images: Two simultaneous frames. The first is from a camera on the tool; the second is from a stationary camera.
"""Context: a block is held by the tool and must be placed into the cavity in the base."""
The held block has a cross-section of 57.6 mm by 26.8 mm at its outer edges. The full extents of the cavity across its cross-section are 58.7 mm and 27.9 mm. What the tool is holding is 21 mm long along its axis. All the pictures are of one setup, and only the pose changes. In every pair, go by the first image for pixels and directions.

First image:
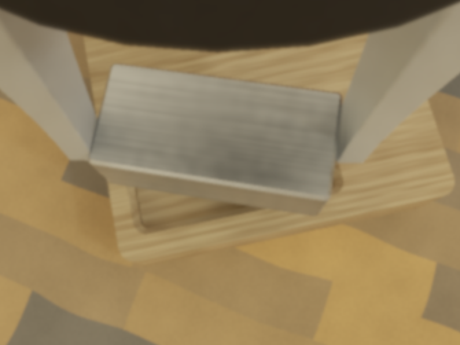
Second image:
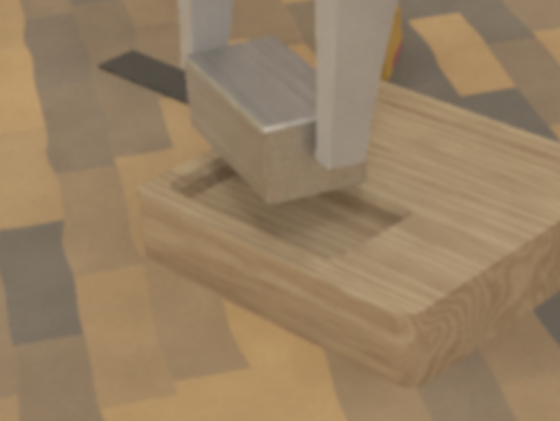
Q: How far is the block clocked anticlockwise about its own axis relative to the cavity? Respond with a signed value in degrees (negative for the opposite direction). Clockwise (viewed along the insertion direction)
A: -22
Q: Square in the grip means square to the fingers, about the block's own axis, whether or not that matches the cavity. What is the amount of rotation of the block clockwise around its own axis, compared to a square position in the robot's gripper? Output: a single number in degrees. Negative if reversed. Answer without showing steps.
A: 9
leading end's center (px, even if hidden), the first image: (219, 153)
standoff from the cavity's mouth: 12.2 mm

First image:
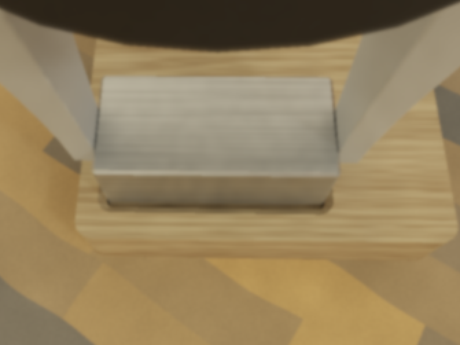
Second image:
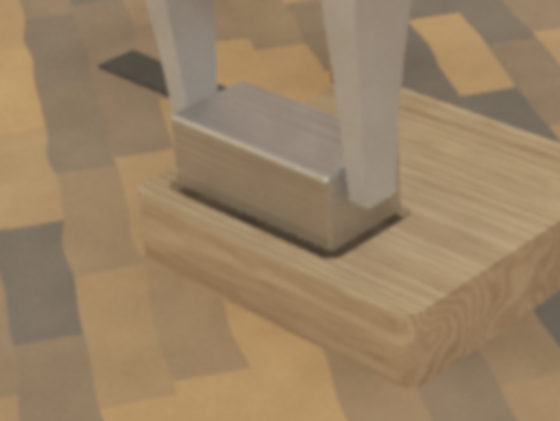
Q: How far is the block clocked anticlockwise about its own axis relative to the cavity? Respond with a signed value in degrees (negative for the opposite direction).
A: 0
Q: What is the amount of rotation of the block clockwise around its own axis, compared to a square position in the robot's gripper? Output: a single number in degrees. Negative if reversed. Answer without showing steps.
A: 0
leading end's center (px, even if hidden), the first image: (215, 157)
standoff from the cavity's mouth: 0.2 mm

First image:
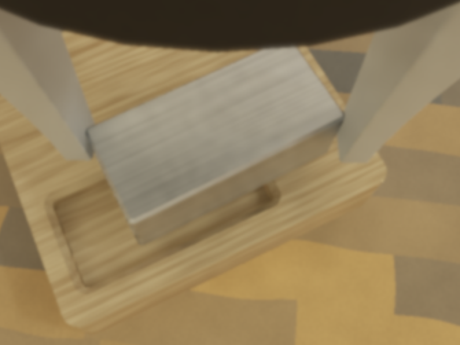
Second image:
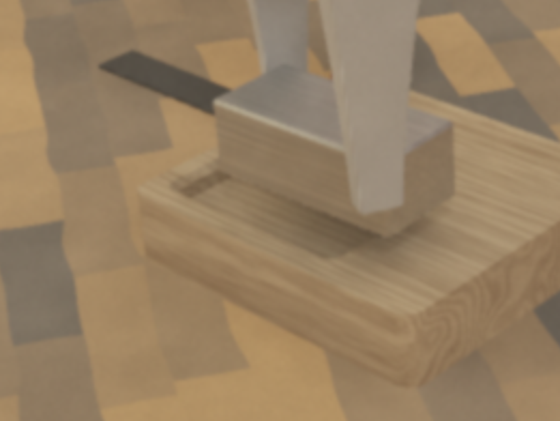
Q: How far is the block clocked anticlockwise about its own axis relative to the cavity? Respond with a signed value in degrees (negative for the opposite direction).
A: 2
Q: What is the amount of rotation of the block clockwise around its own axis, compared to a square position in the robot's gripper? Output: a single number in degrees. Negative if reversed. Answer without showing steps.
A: -29
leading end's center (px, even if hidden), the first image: (214, 157)
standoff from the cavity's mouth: 9.6 mm

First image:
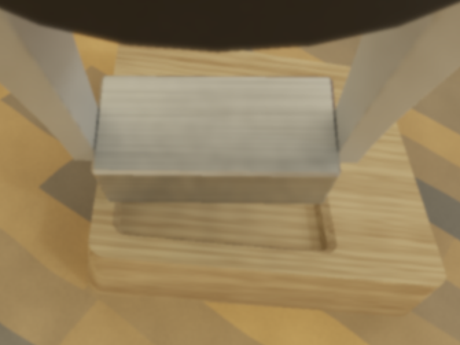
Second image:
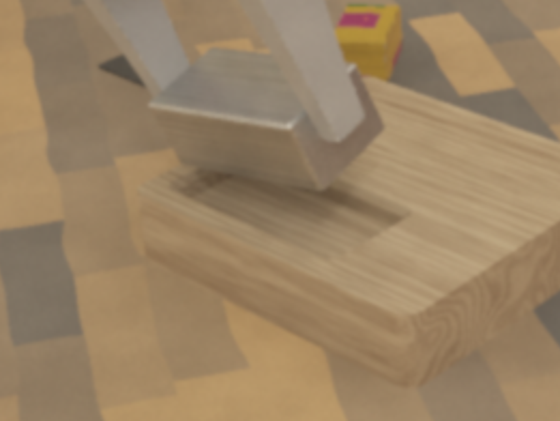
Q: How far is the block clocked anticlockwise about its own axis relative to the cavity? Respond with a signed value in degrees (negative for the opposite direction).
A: 0
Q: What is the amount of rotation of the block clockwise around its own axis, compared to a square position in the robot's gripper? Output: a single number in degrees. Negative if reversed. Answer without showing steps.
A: 0
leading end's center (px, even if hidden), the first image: (215, 157)
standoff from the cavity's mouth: 11.3 mm

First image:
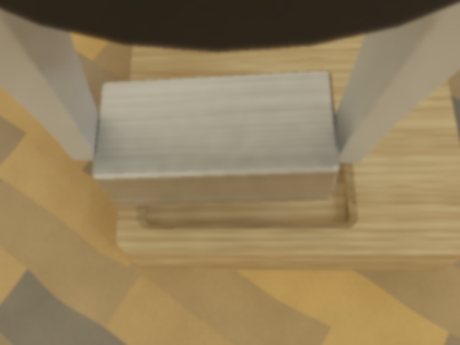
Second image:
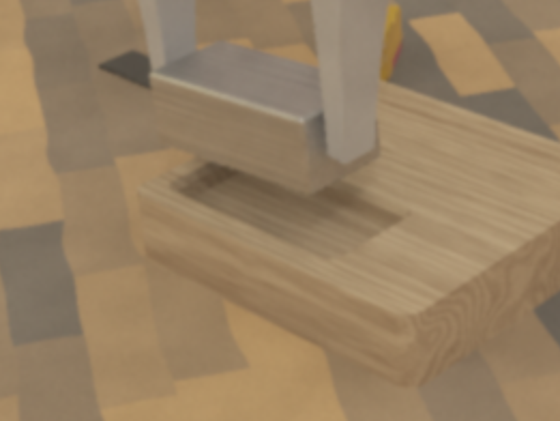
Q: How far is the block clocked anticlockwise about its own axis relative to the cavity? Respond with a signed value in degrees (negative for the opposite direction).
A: 0
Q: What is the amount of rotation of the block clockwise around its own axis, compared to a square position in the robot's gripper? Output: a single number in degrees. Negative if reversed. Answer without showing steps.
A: 0
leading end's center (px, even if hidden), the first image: (220, 158)
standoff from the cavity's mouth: 11.5 mm

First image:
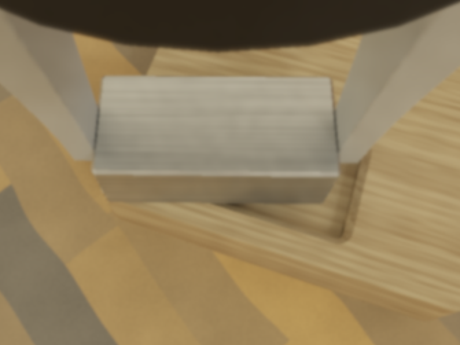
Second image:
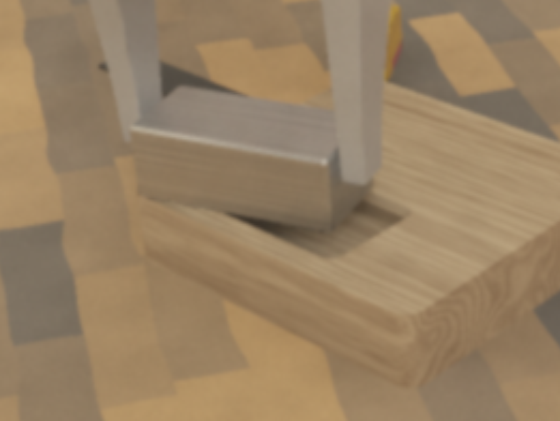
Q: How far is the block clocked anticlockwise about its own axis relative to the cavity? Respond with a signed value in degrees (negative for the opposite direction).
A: 18
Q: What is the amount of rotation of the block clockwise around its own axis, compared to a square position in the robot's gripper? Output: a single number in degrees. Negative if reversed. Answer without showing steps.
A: 0
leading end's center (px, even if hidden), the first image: (215, 157)
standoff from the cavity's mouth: 0.2 mm
